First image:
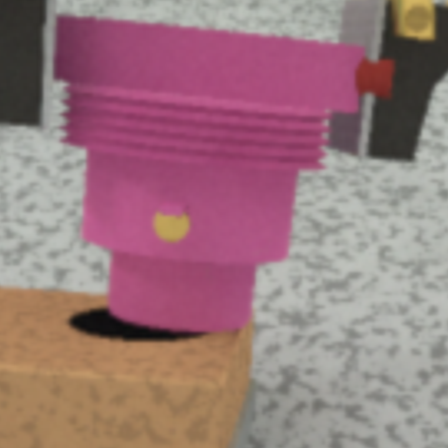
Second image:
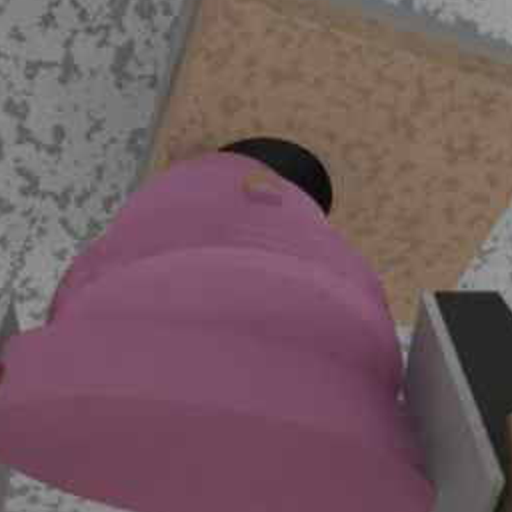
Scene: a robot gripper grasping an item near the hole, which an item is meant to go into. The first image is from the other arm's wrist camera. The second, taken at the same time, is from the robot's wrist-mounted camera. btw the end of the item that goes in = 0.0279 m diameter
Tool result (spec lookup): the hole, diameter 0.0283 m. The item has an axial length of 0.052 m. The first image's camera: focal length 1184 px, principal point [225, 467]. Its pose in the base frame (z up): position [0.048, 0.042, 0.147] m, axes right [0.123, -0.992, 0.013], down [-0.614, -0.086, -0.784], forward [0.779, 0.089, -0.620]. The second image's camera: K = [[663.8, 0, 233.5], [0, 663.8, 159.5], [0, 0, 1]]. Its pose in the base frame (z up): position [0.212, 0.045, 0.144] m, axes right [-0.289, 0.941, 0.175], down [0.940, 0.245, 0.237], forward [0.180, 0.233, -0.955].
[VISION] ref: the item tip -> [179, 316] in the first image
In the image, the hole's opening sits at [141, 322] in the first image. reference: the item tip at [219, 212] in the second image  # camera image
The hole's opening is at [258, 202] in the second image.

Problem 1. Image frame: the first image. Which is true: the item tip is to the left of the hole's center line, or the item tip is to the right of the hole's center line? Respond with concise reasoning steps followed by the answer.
Tip at [179, 316], hole at [141, 322]
Gap along the axis ≈ 1.1 mm
Pushed straight in, it lands at [178, 321]
Its miss has a component of 37.3 px to the right
Scale that way ≈ 5.2 px/mm
Offset = 37.3 / 5.2 = 7.2 mm
Answer: Right

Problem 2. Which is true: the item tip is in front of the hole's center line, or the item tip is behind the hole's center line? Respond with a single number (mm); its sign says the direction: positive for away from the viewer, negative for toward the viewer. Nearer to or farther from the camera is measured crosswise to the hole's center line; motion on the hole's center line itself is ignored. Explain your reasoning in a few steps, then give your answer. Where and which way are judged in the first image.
The first image: tip at [179, 316], hole at [141, 322]
The second image: tip at [219, 212], hole at [258, 202]
Let g be the gap along the axis, d the offset away from the first image's camera, and s the offset to the right in the first image
s ≈ 7.2 mm
In the first image it looks 1.6 mm out along the axis: 0.97 g + 0.24 d = 1.6
In the second image it looks 0.3 mm out along the axis: 0.57 g + 0.77 d - 0.29 s = 0.3
Solving: g = 1.1 mm, d = 2.3 mm
Answer: +2.3

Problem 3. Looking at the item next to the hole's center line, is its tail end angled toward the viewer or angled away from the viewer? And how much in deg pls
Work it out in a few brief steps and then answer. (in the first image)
If it were straight, the item would be seen about 76° from end-on
It's seen about 79° from end-on
Its tail end leans 79 - 76 = 3° away from the viewer, so its tip points toward the viewer
Answer: 3° away

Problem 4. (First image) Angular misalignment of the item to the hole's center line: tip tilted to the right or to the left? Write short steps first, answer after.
Tip at [179, 316]
50 mm back along its center line: [203, 42]
If it were straight, that would be at [188, 41]
The difference has a component of 14.9 px to the right
At about 5.58 px/mm, that's 14.9 / 5.58 = 2.7 mm
Its tail end leans asin(2.7 / 50) = 3° that way, so its tip points to the left
Answer: Left

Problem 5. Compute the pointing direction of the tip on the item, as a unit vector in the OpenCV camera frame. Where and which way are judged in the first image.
[-0.10, 0.94, 0.31]

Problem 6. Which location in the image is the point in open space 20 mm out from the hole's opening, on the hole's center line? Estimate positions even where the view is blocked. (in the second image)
[272, 272]

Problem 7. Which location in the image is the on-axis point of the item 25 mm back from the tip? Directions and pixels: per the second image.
[219, 309]

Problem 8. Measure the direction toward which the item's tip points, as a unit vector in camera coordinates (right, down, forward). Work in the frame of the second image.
[-0.02, -0.54, 0.84]

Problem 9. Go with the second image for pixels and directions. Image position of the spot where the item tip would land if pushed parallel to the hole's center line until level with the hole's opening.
[219, 208]

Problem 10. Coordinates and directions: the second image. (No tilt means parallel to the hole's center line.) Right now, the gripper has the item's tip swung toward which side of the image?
Right

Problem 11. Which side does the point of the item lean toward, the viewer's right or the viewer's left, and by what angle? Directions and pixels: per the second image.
The viewer's right, 4°
